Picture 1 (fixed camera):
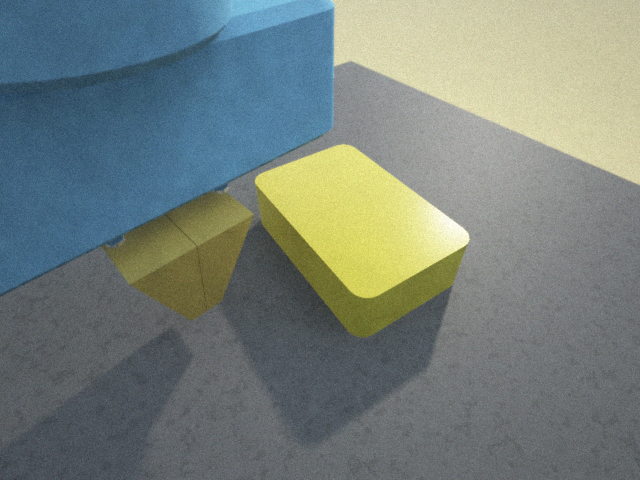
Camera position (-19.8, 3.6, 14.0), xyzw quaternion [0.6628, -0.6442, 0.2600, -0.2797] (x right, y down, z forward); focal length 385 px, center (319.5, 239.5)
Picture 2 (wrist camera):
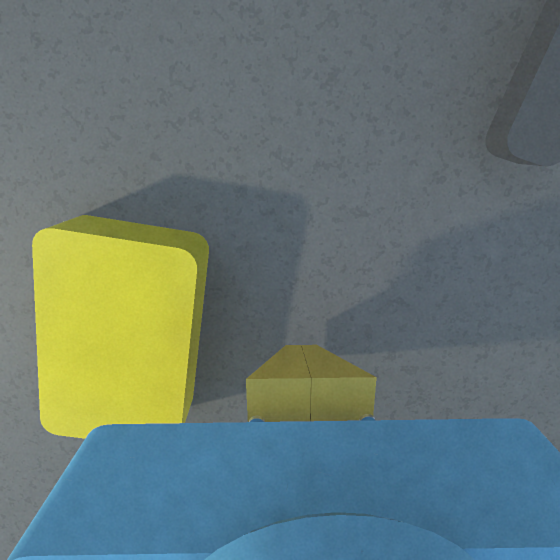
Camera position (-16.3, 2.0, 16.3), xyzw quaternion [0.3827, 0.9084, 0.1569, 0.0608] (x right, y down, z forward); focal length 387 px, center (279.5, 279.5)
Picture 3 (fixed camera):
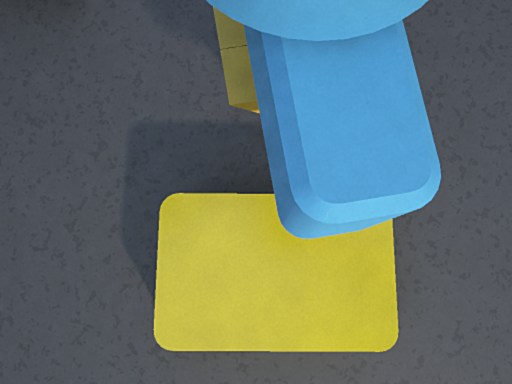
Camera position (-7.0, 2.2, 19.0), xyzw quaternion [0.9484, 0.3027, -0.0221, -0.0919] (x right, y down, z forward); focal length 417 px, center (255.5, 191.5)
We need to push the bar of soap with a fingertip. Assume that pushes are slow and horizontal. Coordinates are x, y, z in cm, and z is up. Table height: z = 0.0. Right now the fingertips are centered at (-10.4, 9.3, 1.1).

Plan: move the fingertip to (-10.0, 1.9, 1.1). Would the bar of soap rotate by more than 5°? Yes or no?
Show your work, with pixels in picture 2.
The push goes from (300, 361) to (165, 257).
In picture 2, it goes mostly left.
The center of mass is at (125, 334).
The push's line passes above the center of mass.
Pushing left, above the center of mass, turns it counterclockwise.
Answer: Yes
